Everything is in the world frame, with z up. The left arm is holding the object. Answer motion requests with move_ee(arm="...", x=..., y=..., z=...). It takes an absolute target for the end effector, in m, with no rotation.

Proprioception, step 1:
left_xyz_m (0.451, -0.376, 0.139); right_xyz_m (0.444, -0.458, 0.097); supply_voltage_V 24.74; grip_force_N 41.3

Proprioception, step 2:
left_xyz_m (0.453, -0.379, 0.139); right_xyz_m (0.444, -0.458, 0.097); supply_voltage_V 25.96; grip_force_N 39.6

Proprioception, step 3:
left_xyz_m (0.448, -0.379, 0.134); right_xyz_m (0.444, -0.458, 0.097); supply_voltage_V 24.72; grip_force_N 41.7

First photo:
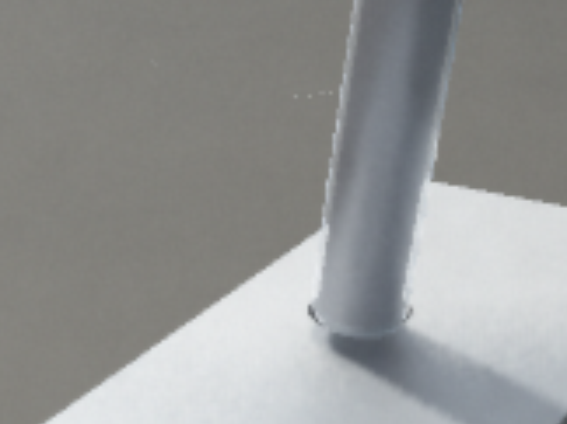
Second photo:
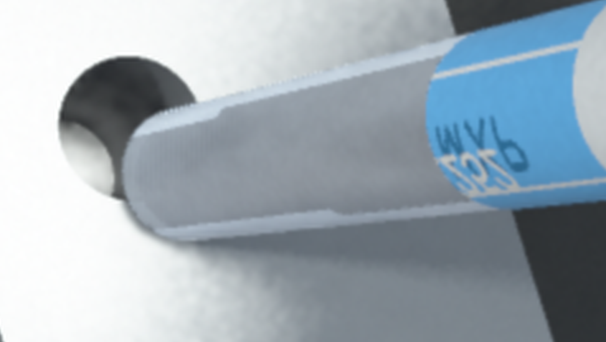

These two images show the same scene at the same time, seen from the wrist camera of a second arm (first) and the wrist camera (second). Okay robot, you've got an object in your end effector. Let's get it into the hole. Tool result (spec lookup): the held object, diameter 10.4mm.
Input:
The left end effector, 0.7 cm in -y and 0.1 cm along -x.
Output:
move_ee(arm="left", x=0.447, y=-0.386, z=0.134)
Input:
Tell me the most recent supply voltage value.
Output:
24.72 V
